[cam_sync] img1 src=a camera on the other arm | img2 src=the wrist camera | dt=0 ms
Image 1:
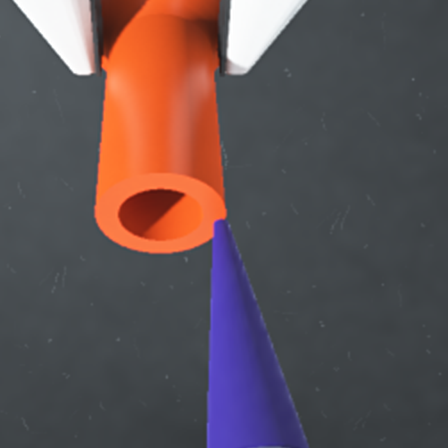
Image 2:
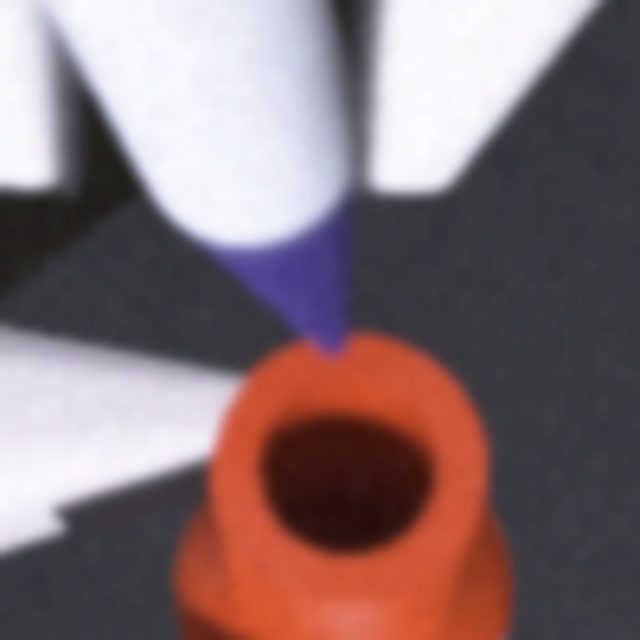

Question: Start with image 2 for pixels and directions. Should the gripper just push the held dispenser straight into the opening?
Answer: Not yet. Tilt the held dispenser's tail end 7° right, pivoting on its leading end. Move the held dispenser 1.0 mm right and 9.0 mm toward the bottom of the picture. Then slide it straight in.
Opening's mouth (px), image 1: (160, 216)
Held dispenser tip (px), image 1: (220, 224)
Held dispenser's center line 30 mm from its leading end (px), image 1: (251, 418)
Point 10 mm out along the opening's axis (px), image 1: (160, 274)
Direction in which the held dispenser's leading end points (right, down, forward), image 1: [-0.05, -0.68, 0.73]
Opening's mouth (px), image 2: (348, 468)
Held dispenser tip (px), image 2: (332, 339)
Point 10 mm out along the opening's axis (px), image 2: (349, 432)
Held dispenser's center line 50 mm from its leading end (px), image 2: (205, 29)
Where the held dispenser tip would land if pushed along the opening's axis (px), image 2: (332, 341)
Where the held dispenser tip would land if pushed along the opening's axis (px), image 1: (220, 222)

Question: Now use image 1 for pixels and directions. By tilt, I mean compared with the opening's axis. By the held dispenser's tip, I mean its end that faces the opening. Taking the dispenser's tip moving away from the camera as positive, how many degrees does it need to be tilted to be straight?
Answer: -6°

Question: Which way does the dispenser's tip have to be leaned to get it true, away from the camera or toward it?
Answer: Toward

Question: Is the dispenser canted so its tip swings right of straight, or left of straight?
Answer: Left

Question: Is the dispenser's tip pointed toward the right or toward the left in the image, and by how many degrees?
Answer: Toward the left, 3°
